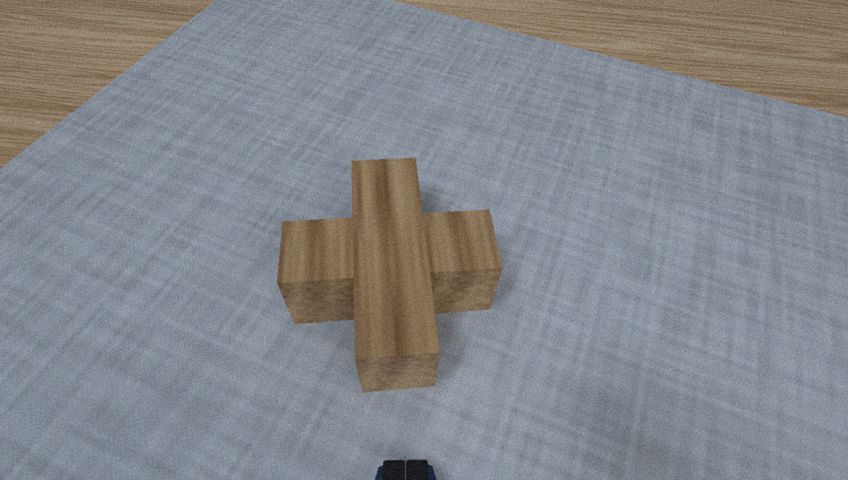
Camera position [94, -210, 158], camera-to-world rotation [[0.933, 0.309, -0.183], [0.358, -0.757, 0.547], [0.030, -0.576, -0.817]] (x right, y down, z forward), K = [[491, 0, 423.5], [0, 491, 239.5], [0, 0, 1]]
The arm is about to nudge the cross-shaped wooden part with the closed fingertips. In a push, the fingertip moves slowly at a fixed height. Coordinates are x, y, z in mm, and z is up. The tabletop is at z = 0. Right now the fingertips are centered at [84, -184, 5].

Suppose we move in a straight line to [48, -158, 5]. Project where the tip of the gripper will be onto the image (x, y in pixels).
[336, 346]

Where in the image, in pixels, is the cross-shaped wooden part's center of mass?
[390, 267]

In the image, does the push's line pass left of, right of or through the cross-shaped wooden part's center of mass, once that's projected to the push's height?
Left of it

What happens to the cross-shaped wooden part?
It slides, and turns clockwise by about 15° (seen from above).
